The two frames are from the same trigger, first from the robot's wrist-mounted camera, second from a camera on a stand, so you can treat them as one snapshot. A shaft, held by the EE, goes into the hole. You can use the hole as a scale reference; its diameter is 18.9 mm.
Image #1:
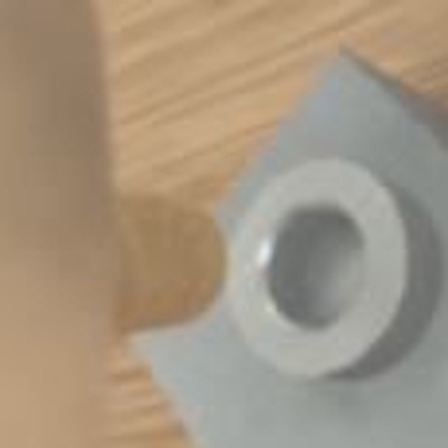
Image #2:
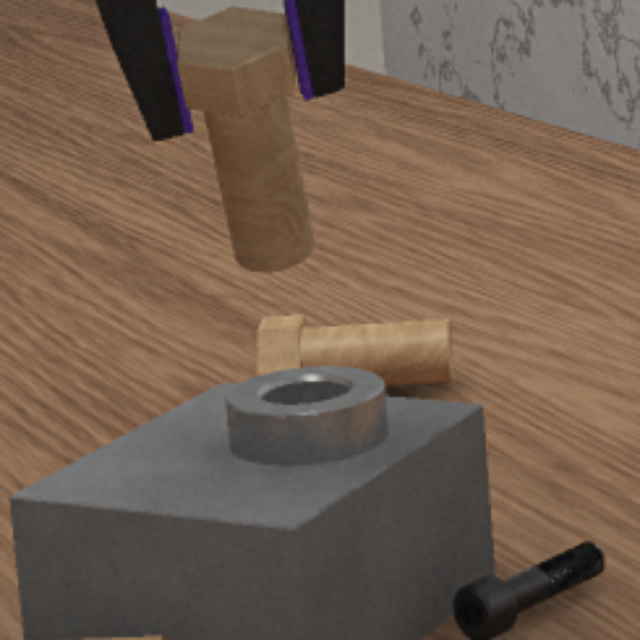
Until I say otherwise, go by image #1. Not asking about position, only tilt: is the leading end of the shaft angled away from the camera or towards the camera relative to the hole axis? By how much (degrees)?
Away, 21°
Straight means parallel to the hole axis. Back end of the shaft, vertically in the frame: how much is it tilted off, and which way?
5°, down
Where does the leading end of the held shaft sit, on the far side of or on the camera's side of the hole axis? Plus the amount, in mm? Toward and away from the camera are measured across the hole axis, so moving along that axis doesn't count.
Camera's side, 1.1 mm
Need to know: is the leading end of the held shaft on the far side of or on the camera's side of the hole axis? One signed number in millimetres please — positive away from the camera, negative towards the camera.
-1.1
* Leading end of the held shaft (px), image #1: (165, 260)
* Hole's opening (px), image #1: (309, 266)
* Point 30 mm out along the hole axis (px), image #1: (176, 232)
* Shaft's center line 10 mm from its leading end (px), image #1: (129, 260)
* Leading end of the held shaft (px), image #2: (274, 248)
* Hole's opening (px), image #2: (305, 389)
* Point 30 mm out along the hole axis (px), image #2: (293, 254)
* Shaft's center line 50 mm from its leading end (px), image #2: (234, 49)
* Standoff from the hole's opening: 31.9 mm
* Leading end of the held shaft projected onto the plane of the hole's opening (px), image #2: (286, 392)
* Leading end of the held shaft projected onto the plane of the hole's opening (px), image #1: (309, 292)
